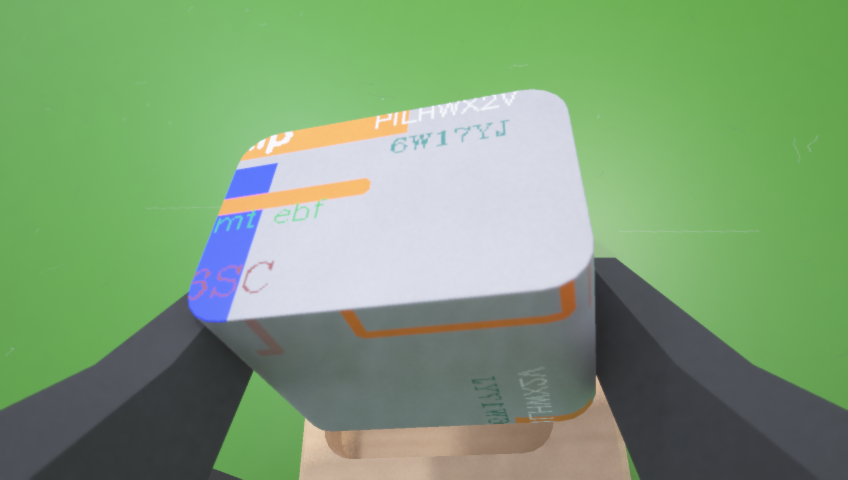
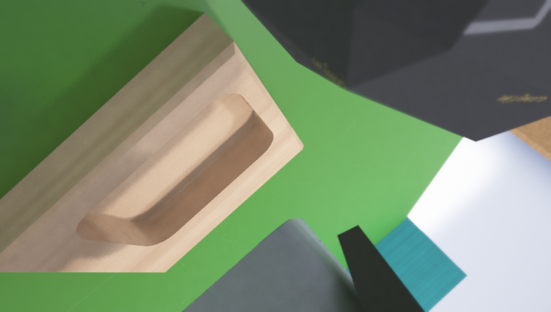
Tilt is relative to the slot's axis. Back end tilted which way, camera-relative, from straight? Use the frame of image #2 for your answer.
Away from the camera.
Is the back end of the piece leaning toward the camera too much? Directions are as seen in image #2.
No
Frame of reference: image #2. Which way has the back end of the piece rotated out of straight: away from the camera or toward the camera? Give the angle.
Away from the camera, 11°
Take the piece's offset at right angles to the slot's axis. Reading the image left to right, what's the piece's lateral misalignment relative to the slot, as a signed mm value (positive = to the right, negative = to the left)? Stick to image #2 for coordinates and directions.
-10 mm
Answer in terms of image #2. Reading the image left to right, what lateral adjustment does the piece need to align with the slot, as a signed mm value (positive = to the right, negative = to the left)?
+10 mm
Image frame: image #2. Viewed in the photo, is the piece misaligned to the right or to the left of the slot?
Left
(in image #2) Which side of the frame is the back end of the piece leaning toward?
Right
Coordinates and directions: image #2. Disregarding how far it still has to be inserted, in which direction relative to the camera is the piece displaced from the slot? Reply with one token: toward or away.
away
